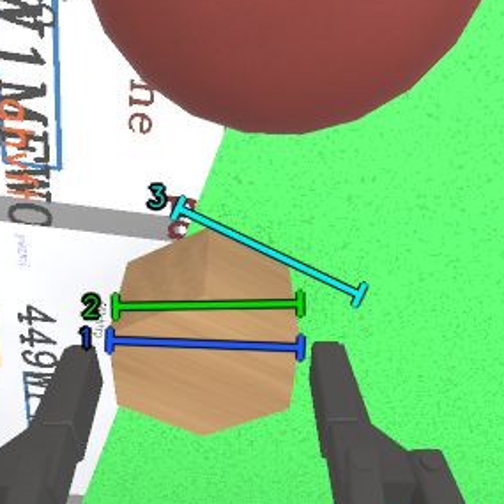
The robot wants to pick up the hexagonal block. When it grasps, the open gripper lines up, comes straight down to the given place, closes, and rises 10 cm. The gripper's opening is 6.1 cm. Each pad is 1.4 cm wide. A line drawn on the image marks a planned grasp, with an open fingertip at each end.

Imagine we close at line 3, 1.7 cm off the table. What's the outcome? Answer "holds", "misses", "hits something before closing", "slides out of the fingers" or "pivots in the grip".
misses
